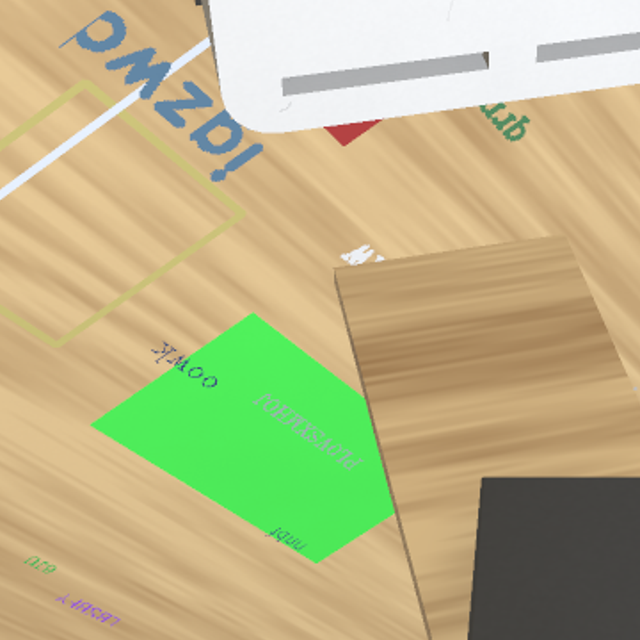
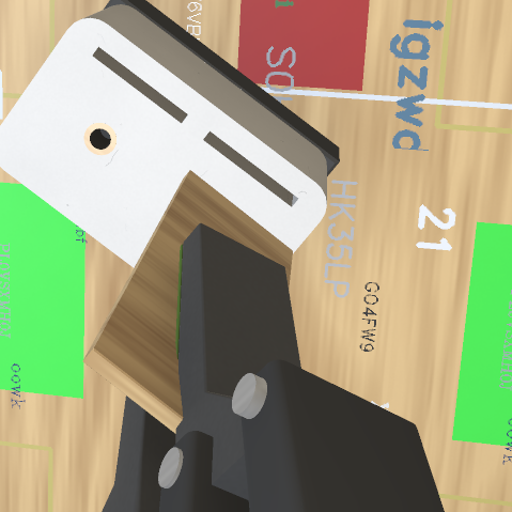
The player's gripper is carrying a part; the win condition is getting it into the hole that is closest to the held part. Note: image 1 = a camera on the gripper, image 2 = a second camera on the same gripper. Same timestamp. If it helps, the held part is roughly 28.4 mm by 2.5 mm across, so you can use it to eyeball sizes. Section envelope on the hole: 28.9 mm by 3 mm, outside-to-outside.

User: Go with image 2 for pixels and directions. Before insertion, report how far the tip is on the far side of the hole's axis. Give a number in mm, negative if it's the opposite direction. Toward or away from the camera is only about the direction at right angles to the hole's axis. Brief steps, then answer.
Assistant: Image 2: tip at (238, 214), hole at (250, 169)
Image 1: tip at (451, 257), hole at (387, 73)
Let g be the gap along the axis, d the offset away from image 2's camera, and s the offset to the right in image 2
s ≈ 0.2 mm
In image 2 it looks 10.1 mm out along the axis: 0.3 g + 0.96 d = 10.1
In image 1 it looks 23.1 mm out along the axis: 0.6 g - 0.8 d + 0.1 s = 23.1
Solving: g = 37.1 mm, d = -1.1 mm
=> -1.1
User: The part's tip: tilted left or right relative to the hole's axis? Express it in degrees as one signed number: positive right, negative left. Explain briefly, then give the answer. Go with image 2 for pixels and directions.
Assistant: Tip at (238, 214)
50 mm back along its center line: (207, 317)
If it were straight, that would be at (207, 317)
The difference has a component of 0.0 px right
At about 6.2 px/mm, that's 0.0 / 6.2 = 0.0 mm
Its back end leans asin(0.0 / 50) = 0° that way
=> 0
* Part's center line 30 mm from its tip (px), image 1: (516, 443)
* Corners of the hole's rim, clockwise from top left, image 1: (281, 78), (488, 51), (488, 69), (283, 96)
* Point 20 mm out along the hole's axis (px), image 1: (418, 162)
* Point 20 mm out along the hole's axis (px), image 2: (243, 193)
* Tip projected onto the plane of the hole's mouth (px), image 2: (252, 166)
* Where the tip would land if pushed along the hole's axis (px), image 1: (388, 79)
